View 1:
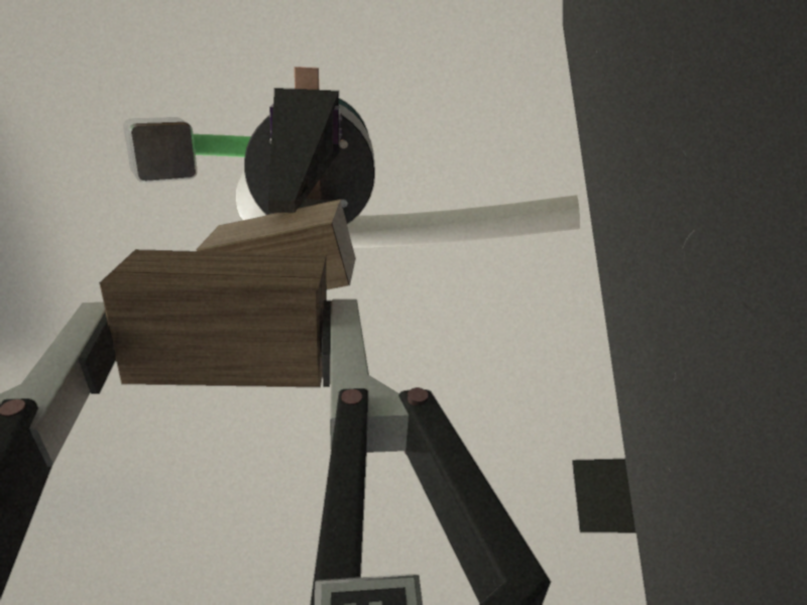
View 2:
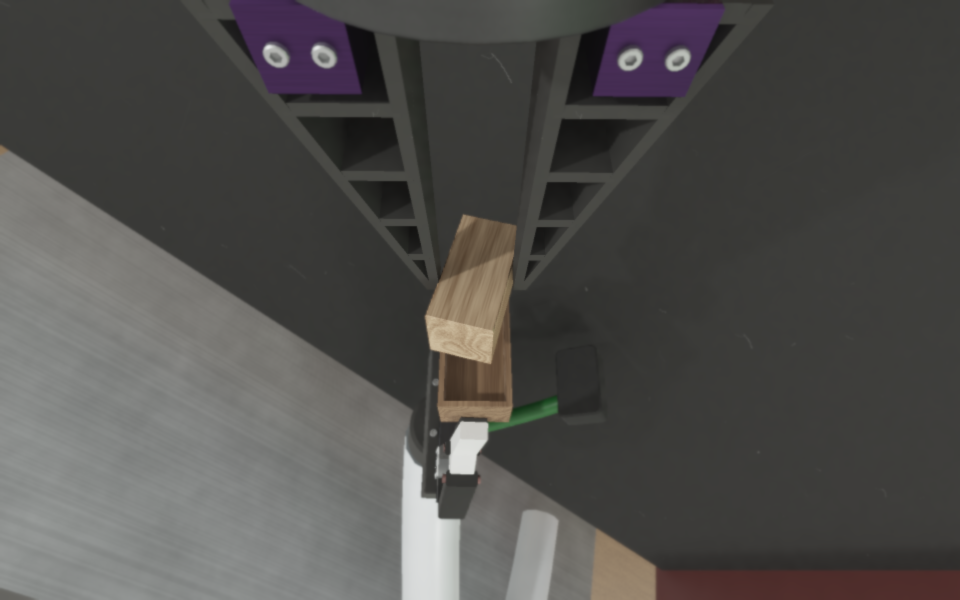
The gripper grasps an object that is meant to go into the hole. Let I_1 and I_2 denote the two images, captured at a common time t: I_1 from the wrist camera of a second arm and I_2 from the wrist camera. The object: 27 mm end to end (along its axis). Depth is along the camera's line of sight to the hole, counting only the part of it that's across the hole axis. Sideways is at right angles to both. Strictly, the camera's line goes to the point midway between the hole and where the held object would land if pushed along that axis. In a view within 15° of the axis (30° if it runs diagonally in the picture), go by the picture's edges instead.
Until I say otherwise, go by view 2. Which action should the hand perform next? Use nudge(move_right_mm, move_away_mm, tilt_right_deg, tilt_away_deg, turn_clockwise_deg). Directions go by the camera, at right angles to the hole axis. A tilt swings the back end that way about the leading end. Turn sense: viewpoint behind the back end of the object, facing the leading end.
nudge(-0.4, -7.5, 0, -2, -15)
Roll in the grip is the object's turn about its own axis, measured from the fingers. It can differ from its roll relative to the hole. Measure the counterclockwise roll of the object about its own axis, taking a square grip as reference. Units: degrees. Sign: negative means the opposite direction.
-14.7
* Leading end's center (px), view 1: x=273, y=268
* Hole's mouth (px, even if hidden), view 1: x=236, y=299
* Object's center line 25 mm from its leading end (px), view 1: x=287, y=243
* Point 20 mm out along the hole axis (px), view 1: x=249, y=273
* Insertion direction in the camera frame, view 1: [0.04, 0.45, -0.89]
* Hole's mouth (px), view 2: x=475, y=345
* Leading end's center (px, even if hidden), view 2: x=476, y=305
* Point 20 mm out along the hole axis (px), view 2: x=475, y=326
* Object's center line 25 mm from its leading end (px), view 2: x=477, y=270
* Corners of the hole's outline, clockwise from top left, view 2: x=447, y=296, x=503, y=296, x=506, y=401, x=443, y=401
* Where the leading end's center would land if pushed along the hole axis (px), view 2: x=476, y=330
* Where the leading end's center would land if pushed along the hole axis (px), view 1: x=260, y=298
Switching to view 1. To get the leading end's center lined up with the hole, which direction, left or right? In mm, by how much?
Left, 7 mm
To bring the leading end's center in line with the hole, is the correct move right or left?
Left
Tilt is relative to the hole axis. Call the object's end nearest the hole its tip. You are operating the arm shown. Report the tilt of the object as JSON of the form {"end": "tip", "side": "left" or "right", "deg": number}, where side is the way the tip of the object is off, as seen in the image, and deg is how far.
{"end": "tip", "side": "left", "deg": 2.1}
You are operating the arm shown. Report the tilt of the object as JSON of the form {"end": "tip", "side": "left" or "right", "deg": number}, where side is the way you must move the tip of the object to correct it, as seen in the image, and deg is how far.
{"end": "tip", "side": "right", "deg": 2.1}
